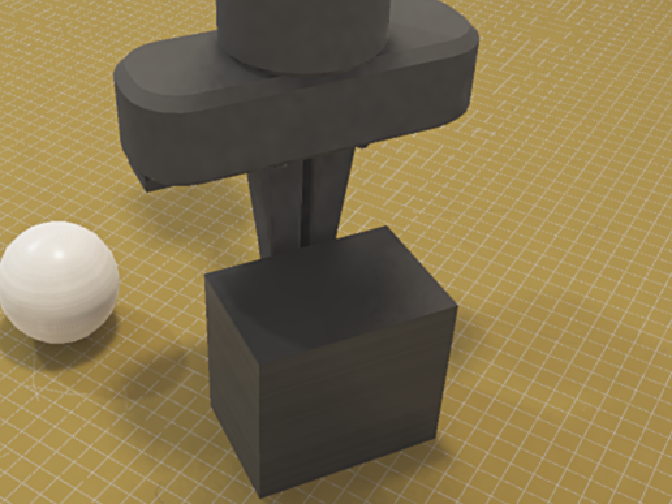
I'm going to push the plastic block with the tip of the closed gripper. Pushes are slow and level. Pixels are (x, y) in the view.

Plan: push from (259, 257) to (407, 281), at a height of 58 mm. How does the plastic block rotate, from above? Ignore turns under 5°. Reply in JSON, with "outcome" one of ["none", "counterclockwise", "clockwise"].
{"outcome": "clockwise"}
